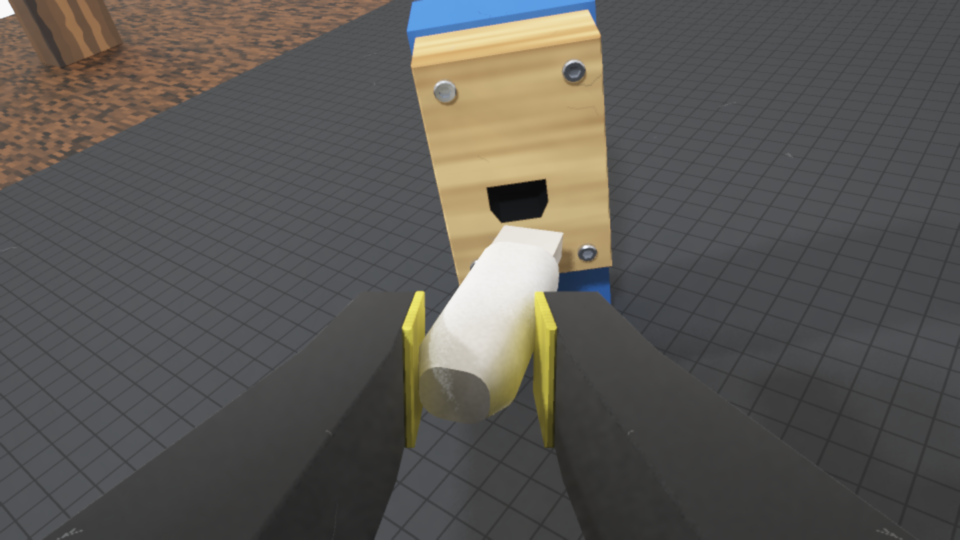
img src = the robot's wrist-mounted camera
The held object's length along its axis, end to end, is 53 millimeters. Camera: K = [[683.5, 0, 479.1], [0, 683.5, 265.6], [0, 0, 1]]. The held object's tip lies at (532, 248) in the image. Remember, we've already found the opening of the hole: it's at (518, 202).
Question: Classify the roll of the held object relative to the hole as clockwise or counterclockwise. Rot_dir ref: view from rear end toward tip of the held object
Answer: Clockwise
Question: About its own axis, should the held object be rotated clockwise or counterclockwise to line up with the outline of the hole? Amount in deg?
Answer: Counterclockwise, 8.9°
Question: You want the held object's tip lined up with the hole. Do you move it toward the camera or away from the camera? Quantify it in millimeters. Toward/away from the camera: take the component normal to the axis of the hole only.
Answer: Toward, 4.5 mm
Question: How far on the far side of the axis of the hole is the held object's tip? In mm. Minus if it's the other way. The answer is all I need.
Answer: 4.5
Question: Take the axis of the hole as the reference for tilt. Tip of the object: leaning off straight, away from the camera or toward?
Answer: Away
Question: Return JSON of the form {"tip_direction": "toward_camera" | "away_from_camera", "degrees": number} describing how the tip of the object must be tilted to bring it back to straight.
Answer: {"tip_direction": "toward_camera", "degrees": 14.4}
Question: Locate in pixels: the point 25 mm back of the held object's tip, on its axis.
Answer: (502, 304)
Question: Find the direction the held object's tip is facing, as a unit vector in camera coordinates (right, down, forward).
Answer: [0.27, -0.41, 0.87]
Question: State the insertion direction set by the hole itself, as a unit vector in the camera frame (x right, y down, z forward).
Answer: [-0.02, -0.60, 0.80]
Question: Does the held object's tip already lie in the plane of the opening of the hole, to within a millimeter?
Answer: No
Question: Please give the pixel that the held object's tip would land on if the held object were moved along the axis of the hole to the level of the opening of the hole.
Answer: (528, 218)
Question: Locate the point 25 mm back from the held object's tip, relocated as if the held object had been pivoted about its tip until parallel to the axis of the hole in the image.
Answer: (544, 331)
